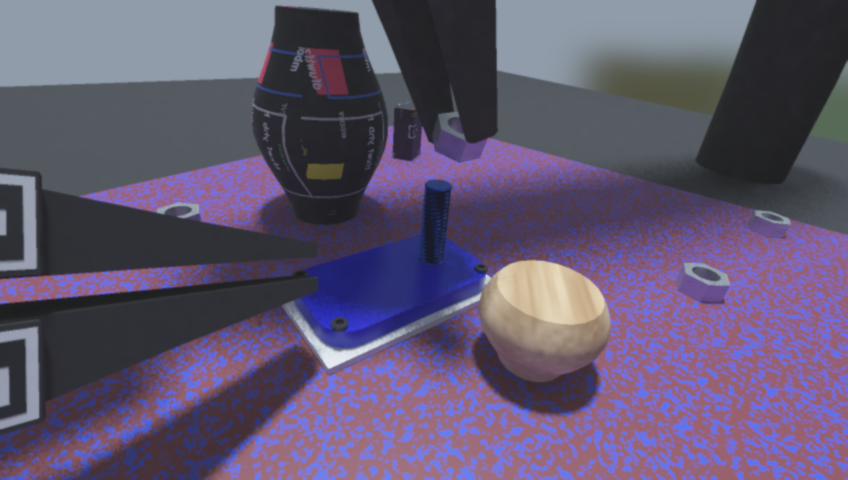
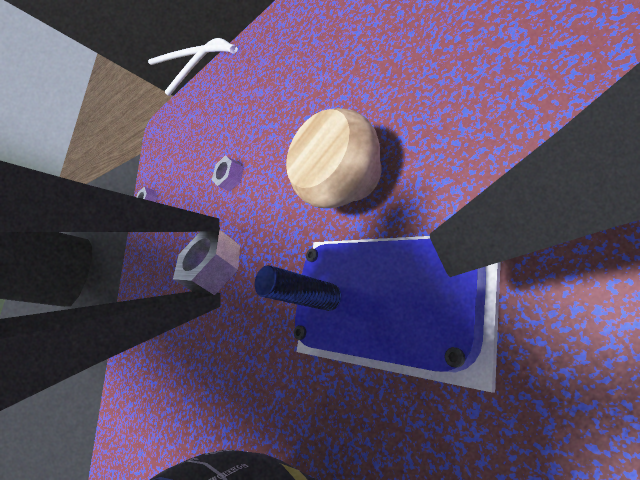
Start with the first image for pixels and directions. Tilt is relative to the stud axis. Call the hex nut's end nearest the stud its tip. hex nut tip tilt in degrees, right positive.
-11
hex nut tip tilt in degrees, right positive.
-11
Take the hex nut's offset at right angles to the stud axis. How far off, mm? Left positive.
-5.4 mm
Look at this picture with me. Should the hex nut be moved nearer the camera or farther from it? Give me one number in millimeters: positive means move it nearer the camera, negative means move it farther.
+4.0 mm
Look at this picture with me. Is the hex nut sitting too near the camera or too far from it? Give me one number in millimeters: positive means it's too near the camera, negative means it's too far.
-4.0 mm
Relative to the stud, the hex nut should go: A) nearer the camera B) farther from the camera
A
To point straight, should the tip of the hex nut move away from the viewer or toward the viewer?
toward
